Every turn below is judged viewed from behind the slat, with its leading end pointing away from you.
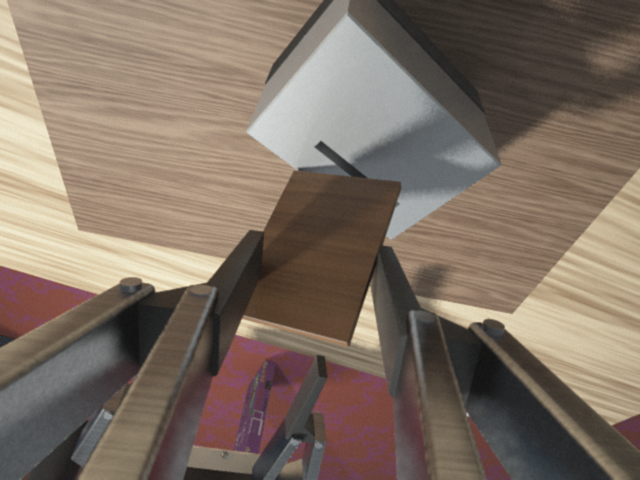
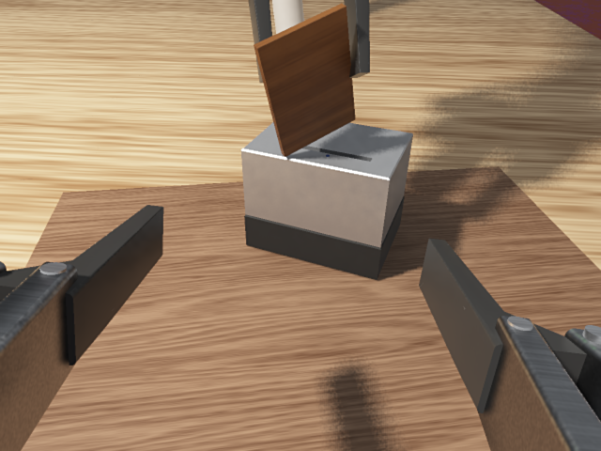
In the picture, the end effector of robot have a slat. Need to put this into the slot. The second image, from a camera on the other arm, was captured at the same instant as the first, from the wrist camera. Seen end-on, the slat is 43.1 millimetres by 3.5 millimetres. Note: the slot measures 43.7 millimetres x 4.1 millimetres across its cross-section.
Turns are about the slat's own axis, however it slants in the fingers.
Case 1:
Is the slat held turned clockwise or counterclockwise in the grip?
counterclockwise
